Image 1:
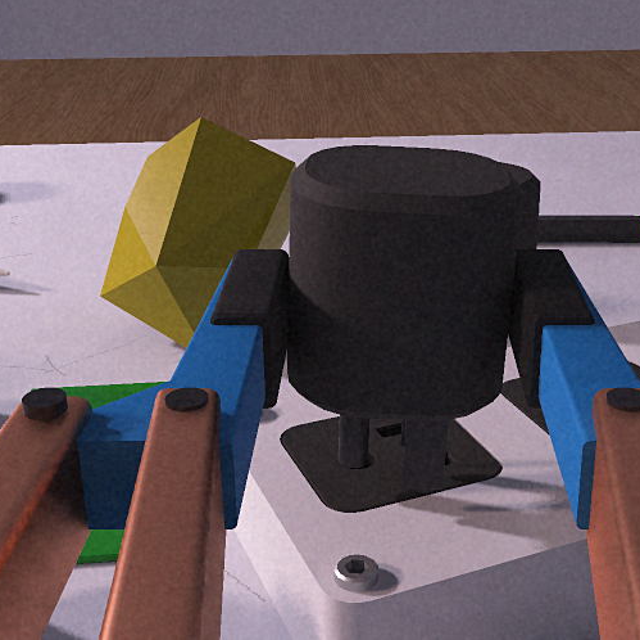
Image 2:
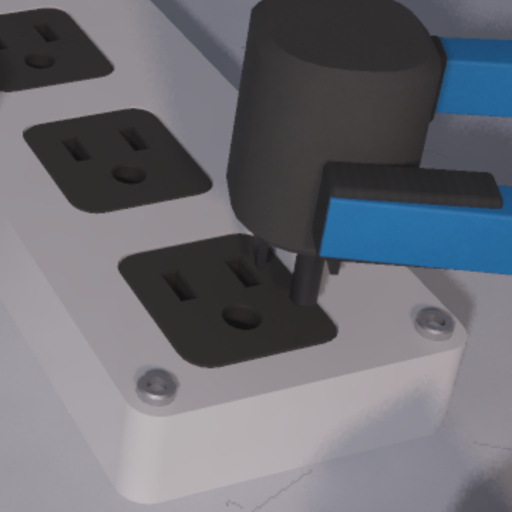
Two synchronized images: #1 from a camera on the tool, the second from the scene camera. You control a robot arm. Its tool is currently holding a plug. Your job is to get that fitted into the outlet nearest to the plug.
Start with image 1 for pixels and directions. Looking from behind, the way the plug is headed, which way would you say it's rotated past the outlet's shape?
Clockwise.
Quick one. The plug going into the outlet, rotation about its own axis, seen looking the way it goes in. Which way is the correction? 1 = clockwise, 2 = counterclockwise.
2
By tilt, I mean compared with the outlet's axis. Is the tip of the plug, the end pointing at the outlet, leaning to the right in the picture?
No
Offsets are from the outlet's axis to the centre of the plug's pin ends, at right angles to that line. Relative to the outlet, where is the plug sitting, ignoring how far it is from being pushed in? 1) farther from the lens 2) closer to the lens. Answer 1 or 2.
2
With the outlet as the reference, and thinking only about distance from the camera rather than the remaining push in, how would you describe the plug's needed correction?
Further from the camera
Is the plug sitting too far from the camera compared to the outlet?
No
